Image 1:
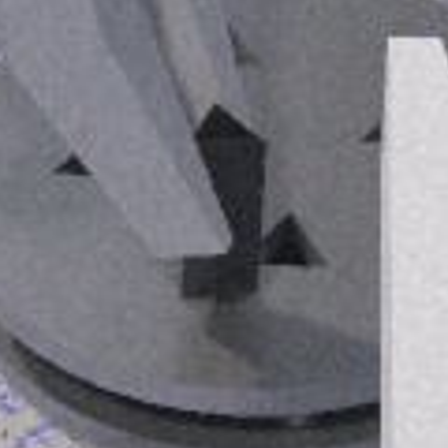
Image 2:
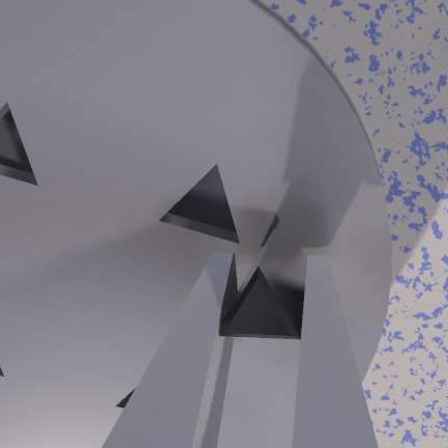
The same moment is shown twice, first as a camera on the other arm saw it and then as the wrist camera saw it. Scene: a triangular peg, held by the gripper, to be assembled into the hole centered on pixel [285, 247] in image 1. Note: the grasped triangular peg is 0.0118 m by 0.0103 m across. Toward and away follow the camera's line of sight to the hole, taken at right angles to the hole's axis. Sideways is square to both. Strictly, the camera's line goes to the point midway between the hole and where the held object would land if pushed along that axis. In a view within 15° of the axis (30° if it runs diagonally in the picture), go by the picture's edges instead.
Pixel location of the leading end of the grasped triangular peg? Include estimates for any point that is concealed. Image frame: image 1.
[215, 284]
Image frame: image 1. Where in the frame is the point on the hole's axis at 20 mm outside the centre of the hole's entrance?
[285, 152]
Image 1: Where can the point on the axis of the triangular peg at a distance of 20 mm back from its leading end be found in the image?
[219, 187]
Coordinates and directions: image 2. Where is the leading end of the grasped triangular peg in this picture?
[282, 253]
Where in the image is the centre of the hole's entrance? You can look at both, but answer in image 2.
[205, 209]
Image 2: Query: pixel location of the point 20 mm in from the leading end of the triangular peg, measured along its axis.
[268, 289]
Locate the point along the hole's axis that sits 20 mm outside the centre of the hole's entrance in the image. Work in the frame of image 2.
[182, 244]
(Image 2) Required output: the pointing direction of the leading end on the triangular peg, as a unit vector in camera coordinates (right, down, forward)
[0.03, -0.29, 0.96]
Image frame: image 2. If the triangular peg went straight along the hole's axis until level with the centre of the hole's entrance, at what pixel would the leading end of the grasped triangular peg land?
[283, 249]
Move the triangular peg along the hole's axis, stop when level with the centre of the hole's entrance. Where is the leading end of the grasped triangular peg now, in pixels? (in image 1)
[215, 294]
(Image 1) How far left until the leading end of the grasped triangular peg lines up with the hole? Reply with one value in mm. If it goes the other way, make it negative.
-11
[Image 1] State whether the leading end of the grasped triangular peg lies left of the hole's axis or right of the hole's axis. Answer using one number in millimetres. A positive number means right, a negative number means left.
-11
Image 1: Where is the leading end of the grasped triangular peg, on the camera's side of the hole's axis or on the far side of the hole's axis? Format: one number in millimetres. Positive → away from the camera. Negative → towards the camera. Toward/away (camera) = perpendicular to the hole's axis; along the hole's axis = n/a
-10
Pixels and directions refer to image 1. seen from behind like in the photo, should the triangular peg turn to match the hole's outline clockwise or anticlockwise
clockwise
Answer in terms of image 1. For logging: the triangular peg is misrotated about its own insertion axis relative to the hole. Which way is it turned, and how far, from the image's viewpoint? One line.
counterclockwise 15.1 degrees
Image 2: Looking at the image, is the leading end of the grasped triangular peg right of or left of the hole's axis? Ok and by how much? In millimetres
15 mm right
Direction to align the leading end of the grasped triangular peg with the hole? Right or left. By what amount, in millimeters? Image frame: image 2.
15 mm left
